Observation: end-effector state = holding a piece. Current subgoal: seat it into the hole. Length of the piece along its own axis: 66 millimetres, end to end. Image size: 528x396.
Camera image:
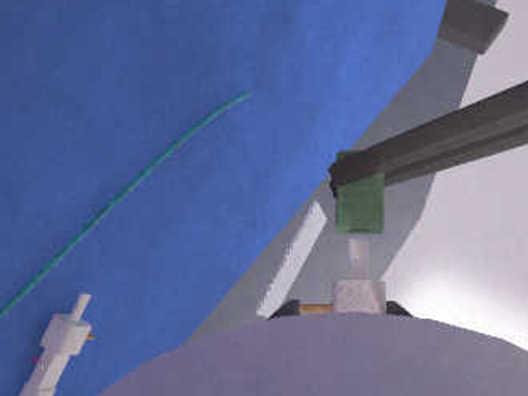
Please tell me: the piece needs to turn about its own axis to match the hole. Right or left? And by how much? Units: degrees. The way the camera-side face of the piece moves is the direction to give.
Hard to tell from this view: probably between 20 degrees left and 21 degrees right. A closer look or another angle would help.

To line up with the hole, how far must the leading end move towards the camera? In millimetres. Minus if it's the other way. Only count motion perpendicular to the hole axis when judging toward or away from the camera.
0.0

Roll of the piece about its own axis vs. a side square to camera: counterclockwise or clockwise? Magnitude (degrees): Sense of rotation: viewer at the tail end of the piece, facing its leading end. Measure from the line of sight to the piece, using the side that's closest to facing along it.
Unclear from this view: probably between 34 degrees clockwise and 8 degrees counterclockwise. I'd look again from closer, or from another side.

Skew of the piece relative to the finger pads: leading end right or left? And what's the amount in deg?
0 degrees

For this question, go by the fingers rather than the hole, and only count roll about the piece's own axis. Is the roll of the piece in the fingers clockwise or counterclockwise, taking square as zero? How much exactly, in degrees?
Hard to tell from this view: probably between 16 degrees clockwise and 25 degrees counterclockwise. A closer look or another angle would help.
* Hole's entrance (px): [359, 230]
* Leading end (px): [359, 239]
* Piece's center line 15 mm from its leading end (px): [358, 287]
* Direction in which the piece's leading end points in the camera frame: [0.02, -0.99, 0.14]
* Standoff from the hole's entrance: 3.0 mm
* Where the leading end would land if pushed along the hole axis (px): [359, 230]
